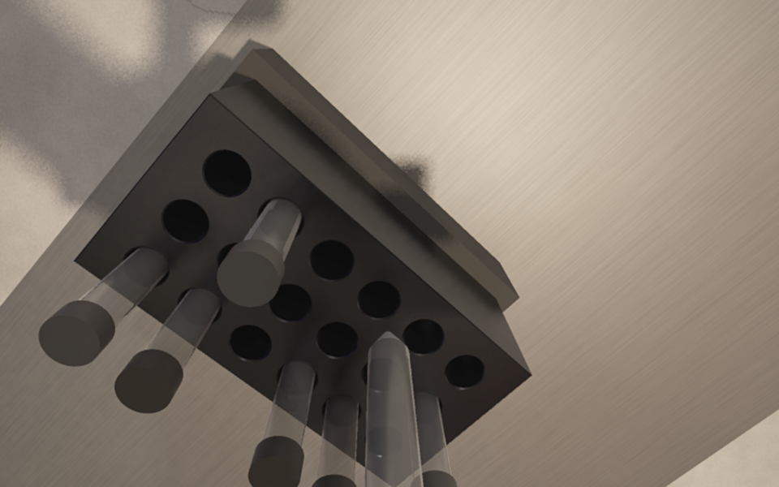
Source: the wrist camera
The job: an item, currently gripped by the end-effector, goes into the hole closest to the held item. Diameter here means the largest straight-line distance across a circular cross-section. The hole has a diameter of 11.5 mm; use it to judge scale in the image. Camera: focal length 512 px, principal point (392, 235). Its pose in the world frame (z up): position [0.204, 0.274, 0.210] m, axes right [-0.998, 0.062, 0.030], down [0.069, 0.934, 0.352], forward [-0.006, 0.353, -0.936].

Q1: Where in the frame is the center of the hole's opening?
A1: (379, 300)

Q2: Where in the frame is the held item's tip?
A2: (387, 335)

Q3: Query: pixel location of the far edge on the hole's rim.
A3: (379, 318)

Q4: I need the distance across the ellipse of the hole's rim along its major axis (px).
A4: 41 px

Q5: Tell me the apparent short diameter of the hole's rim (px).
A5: 37 px

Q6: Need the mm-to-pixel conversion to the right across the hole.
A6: 3.6

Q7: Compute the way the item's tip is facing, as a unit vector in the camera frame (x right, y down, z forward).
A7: [-0.03, -0.35, 0.94]

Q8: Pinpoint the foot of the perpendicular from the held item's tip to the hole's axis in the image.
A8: (379, 325)

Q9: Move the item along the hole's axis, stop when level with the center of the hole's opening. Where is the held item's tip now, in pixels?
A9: (386, 310)

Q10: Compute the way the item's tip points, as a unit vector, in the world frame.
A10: [0.00, 0.00, -1.00]

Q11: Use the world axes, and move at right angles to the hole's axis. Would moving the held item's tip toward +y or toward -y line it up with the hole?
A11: -y

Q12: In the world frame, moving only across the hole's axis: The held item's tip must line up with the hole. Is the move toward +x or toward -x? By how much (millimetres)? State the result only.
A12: +x, 2 mm

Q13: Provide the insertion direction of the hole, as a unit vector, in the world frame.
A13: [0.00, 0.00, -1.00]

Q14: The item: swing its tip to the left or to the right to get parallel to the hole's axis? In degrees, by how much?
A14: 0°
